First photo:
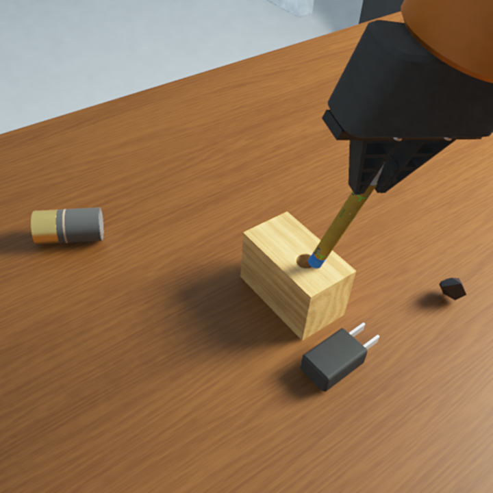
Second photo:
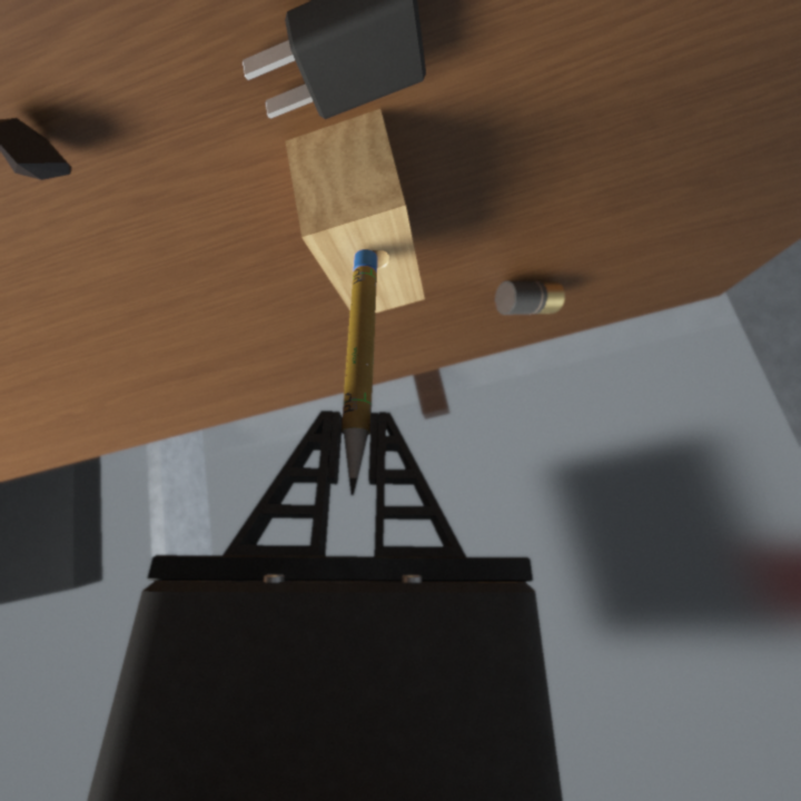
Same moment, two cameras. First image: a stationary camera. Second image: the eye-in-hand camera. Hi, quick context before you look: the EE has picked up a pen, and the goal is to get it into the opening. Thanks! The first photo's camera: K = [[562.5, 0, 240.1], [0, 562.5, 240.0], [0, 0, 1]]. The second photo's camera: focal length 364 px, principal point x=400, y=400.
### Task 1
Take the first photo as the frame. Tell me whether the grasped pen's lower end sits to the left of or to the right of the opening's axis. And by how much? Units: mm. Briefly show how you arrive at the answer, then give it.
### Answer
Leading end at x=314, y=263, opening at x=305, y=260
Gap along the axis ≈ 1.2 mm
Pushed straight in, it lands at x=314, y=265
Its miss has a component of 9.3 px to the right
Scale that way ≈ 1.53 px/mm
Offset = 9.3 / 1.53 = 6.1 mm
=> right, 6.1 mm
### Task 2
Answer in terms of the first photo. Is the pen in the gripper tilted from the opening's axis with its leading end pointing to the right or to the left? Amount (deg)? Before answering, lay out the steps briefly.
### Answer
Leading end at x=314, y=263
50 mm back along its center line: x=348, y=212
If it were straight, that would be at x=325, y=205
The difference has a component of 23.5 px to the right
At about 1.7 px/mm, that's 23.5 / 1.7 = 13.8 mm
Its back end leans asin(13.8 / 50) = 16° that way, so its leading end points to the left
=> left, 16°
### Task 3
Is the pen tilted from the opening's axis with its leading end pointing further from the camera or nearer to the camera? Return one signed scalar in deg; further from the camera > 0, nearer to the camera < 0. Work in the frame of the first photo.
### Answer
0
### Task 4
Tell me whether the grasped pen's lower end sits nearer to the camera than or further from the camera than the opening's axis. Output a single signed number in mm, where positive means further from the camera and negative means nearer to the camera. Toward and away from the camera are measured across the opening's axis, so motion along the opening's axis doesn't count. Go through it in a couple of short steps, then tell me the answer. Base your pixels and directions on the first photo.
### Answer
The first photo: leading end at x=314, y=263, opening at x=305, y=260
The second photo: leading end at x=366, y=256, opening at x=374, y=261
Let g be the gap along the axis, d the offset away from the first photo's camera, and s the offset to the right in the first photo
s ≈ 6.1 mm
In the first photo it looks -0.9 mm out along the axis: 0.7 g + 0.71 d - 0.01 s = -0.9
In the second photo it looks -2.8 mm across the axis (right is positive): -0.69 d - 0.73 s = -2.8
Solving: g = 1.2 mm, d = -2.4 mm
=> -2.4
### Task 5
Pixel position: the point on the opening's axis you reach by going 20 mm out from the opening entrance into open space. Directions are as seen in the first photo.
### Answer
x=309, y=239
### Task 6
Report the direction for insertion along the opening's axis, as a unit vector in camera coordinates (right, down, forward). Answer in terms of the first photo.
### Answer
[-0.04, 0.72, 0.69]
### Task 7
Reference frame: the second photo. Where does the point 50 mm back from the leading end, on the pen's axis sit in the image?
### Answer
x=360, y=361
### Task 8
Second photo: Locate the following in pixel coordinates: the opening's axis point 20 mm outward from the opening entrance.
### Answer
x=383, y=302
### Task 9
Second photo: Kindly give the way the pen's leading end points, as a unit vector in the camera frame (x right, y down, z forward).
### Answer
[0.00, -0.91, 0.41]
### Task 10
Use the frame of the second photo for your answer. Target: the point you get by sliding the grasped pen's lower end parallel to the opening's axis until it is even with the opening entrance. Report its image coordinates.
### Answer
x=365, y=254
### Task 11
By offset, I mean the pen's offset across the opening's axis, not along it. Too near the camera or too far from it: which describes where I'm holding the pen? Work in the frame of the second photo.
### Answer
Too near the camera.
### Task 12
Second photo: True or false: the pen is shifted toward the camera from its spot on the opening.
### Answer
True
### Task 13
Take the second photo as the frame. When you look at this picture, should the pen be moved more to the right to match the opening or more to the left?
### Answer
right
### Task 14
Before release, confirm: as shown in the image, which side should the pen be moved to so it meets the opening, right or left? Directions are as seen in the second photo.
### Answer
Right
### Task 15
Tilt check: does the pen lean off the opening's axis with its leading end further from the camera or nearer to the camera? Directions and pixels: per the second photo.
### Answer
further
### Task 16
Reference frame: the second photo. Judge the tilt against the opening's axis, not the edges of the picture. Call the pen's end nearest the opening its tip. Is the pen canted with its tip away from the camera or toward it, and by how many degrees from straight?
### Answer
Tip away from the camera, 11°
